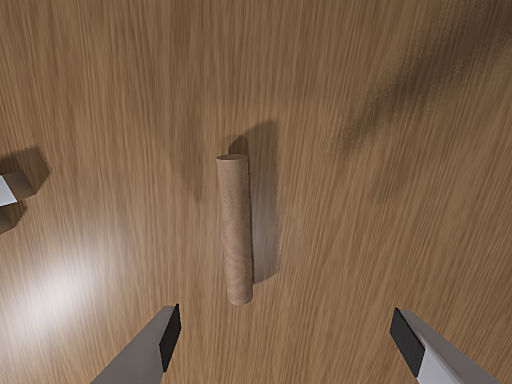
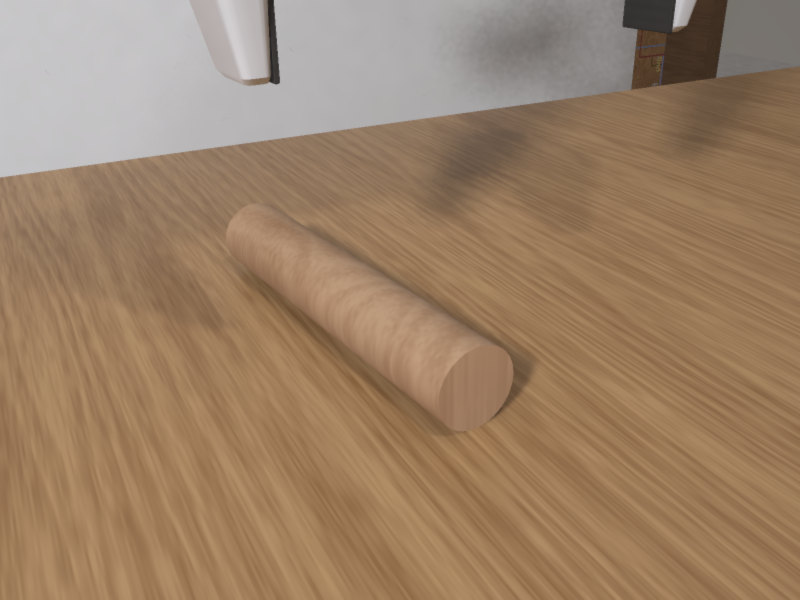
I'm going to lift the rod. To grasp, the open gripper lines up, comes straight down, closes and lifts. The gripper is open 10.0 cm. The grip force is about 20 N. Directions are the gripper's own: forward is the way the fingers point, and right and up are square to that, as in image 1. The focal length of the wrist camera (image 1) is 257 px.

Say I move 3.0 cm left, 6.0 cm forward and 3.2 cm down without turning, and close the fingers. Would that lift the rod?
Yes.
